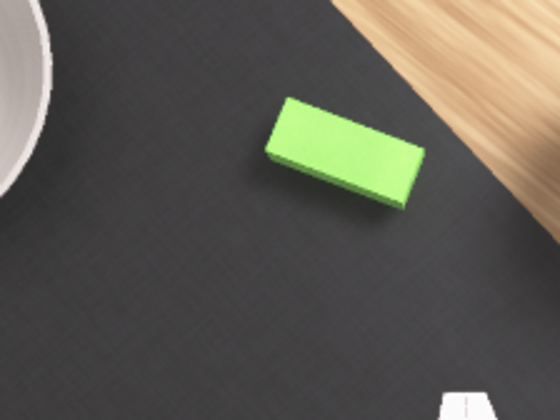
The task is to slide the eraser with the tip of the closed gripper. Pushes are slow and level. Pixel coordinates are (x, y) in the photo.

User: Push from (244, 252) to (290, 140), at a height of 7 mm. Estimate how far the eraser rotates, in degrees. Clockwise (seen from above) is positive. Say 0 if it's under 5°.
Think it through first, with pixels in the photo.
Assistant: In the photo, it goes mostly up.
The center of mass is at (345, 154).
The push's line passes left of the center of mass.
Pushing up, left of the center of mass, turns it clockwise.
Answer: 18
